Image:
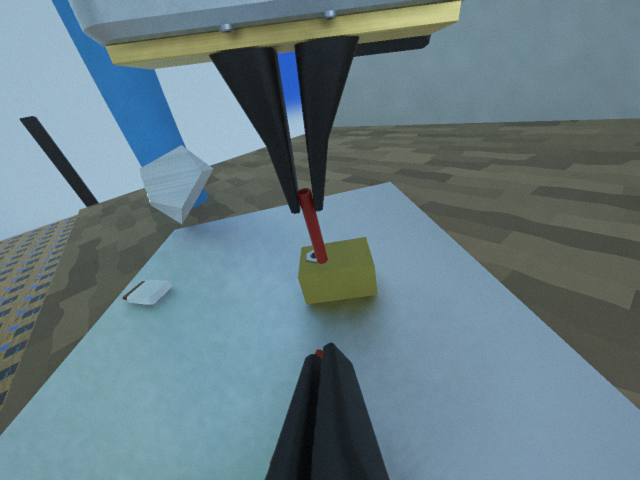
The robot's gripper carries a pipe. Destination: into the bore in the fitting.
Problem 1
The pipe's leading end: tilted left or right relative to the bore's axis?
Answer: Right
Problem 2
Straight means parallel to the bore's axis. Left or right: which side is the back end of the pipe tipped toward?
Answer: Left
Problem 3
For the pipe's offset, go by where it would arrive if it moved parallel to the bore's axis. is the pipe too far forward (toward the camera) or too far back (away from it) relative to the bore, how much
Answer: too far forward, 18.1 mm
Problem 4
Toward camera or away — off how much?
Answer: 18.1 mm toward the camera.
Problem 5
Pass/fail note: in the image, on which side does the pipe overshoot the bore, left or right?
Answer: Right
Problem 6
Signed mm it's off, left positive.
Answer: -3.9 mm
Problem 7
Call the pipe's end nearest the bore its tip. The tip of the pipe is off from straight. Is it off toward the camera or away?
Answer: away
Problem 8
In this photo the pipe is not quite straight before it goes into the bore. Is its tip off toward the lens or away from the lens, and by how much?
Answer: Away from the lens, 10.9°
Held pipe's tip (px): (322, 259)
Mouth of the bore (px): (315, 254)
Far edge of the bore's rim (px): (314, 252)
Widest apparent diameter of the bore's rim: 11 px
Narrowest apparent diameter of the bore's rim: 6 px
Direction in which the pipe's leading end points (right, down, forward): [0.19, 0.71, 0.68]
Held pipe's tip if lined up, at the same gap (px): (313, 246)
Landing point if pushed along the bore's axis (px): (324, 268)
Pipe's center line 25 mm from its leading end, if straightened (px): (314, 227)
